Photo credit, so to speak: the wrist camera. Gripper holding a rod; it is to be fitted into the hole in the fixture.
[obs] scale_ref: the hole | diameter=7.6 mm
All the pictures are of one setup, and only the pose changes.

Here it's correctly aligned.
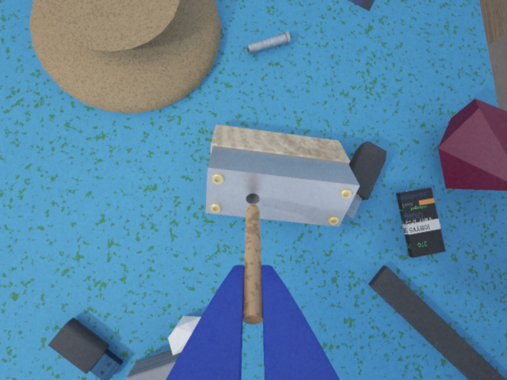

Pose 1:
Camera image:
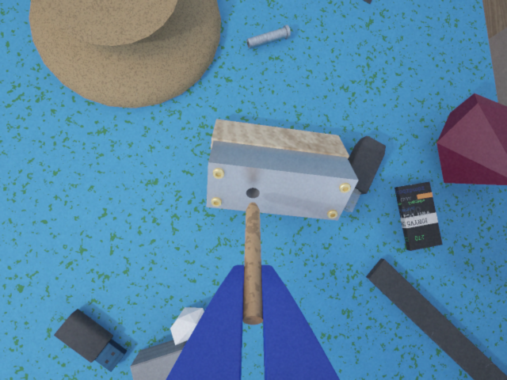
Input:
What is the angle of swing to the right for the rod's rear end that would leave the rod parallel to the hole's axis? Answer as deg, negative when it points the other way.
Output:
0
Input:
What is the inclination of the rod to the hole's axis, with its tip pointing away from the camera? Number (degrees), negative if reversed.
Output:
0
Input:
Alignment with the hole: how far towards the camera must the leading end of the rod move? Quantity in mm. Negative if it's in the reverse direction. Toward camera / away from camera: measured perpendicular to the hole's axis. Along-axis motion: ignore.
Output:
0
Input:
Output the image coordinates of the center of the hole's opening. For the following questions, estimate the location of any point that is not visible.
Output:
(252, 193)
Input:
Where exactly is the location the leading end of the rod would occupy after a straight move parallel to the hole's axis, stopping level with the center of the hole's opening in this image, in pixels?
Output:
(252, 193)

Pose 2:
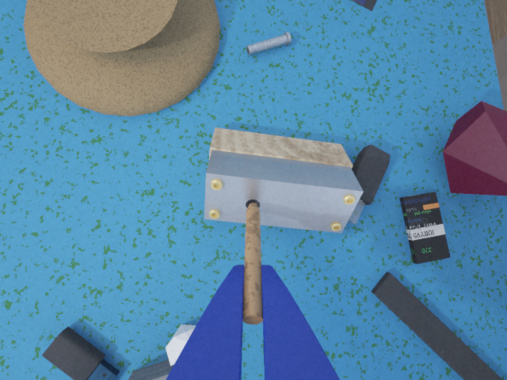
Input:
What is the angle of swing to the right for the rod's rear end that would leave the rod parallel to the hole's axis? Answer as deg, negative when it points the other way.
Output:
0
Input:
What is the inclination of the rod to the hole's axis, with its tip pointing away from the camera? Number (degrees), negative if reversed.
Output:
0
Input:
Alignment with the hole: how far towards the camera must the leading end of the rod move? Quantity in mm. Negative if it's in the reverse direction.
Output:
0
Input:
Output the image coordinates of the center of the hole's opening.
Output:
(252, 204)
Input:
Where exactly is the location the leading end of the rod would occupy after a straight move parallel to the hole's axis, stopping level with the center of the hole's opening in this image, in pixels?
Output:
(253, 205)

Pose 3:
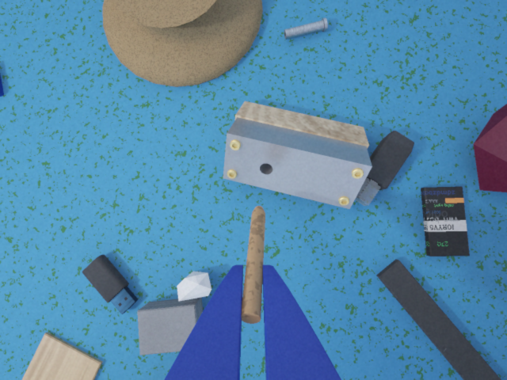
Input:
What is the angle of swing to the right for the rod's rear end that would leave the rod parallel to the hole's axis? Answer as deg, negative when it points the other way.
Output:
-7
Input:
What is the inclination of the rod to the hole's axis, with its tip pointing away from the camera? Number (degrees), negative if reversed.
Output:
4
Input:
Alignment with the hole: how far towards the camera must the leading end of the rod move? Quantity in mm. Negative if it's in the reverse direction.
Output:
9
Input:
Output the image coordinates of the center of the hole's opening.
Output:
(266, 169)
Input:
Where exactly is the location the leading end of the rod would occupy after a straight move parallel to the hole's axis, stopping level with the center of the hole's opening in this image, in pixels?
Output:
(266, 182)
